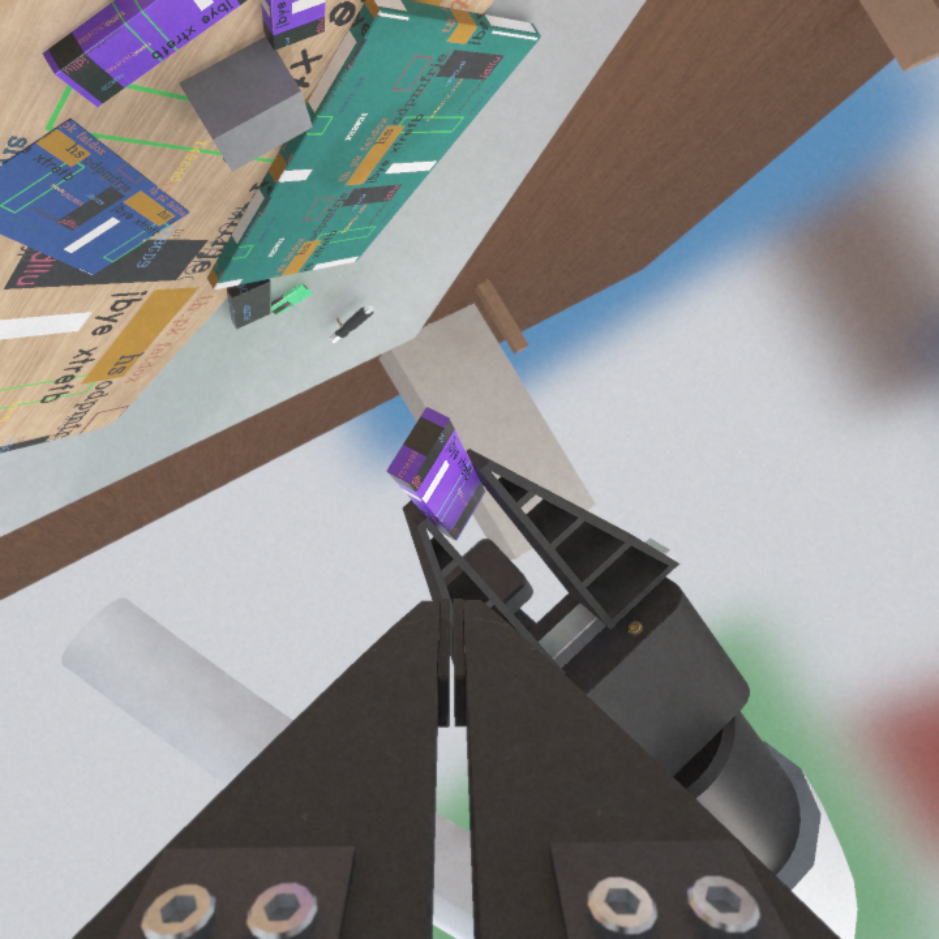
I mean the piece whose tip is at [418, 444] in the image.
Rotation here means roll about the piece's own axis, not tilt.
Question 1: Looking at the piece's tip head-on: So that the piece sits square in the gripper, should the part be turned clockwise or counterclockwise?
clockwise
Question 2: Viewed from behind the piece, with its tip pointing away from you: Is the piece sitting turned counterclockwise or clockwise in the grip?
clockwise
